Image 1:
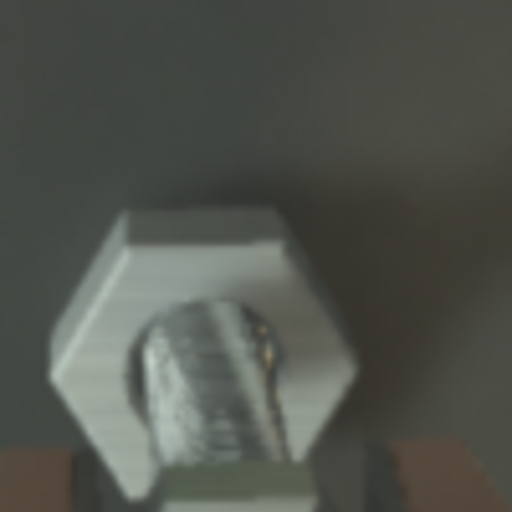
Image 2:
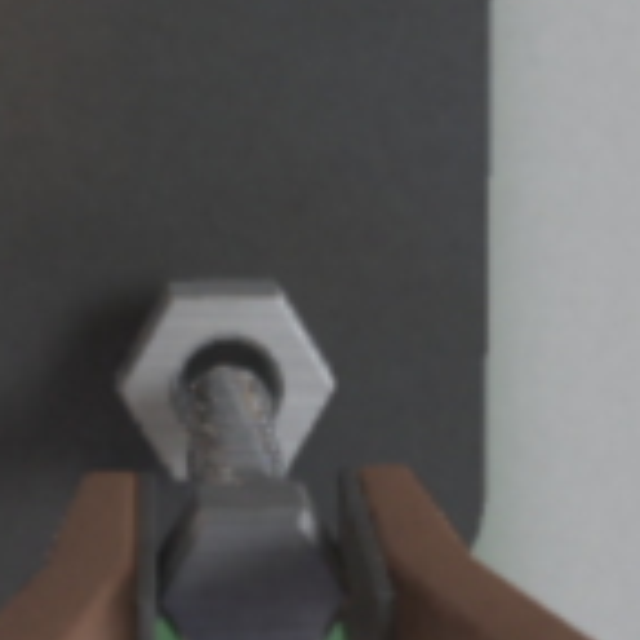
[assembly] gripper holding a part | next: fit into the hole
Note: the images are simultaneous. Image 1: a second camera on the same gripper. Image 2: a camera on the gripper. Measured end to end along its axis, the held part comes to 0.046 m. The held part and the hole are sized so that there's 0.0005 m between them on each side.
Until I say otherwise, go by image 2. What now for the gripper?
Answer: Tilt the part's back end 3.1 deg toward the top of the picture, pivoting on its tip. Move the part 1.6 mm toward the top of the picture. Then push it straight in.
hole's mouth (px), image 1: (206, 375)
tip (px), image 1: (206, 353)
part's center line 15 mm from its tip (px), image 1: (216, 426)
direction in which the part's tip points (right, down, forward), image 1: [-0.07, -0.24, 0.97]
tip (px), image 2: (227, 406)
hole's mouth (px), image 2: (226, 389)
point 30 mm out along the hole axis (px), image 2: (241, 476)
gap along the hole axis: 0.3 mm
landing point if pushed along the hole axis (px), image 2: (227, 406)
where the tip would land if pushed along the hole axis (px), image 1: (206, 351)

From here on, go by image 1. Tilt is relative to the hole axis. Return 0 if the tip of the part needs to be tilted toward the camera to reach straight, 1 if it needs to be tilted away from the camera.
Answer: 0
